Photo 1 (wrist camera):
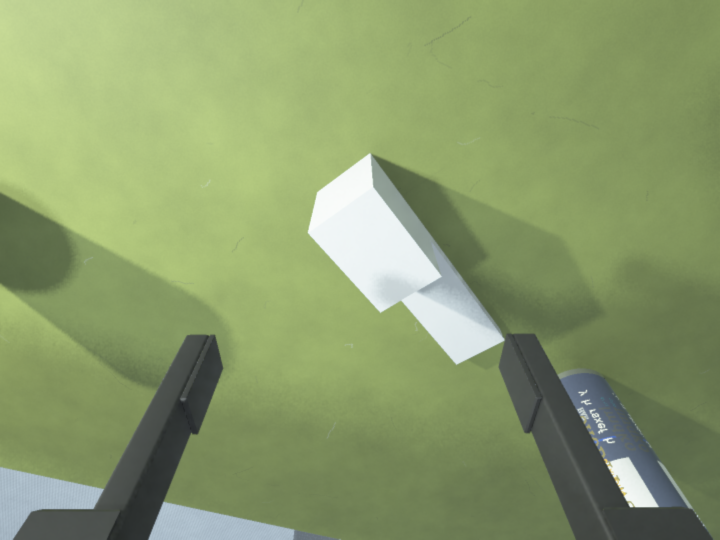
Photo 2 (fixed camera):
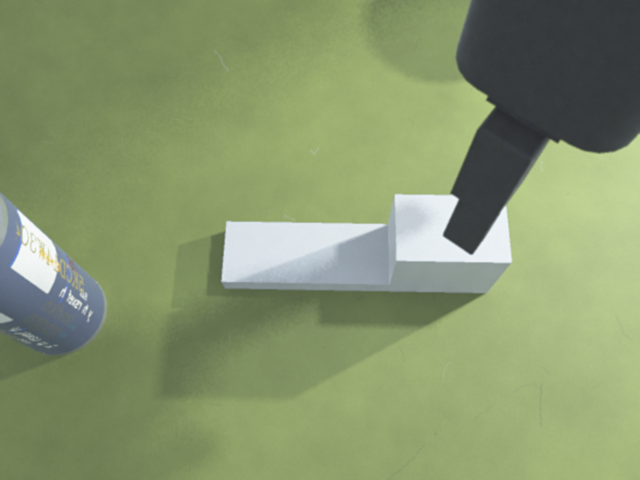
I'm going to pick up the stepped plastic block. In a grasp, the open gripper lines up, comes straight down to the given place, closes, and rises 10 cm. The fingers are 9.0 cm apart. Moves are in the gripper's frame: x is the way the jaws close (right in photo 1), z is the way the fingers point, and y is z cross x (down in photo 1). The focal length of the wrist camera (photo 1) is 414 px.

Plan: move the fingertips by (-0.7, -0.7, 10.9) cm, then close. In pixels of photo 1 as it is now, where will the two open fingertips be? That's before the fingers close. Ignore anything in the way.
(262, 200) and (430, 200)

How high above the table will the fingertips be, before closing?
2.9 cm

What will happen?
It slips out as the fingers close.
